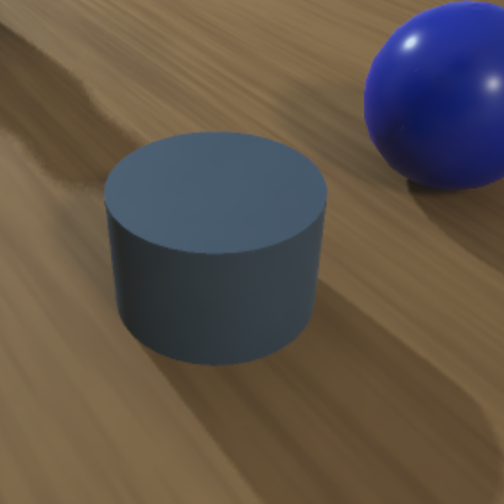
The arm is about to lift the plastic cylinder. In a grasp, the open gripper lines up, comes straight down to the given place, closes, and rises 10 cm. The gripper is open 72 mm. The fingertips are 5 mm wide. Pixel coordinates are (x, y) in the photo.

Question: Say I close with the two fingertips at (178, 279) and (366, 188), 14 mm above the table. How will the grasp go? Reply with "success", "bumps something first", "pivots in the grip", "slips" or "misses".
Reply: bumps something first
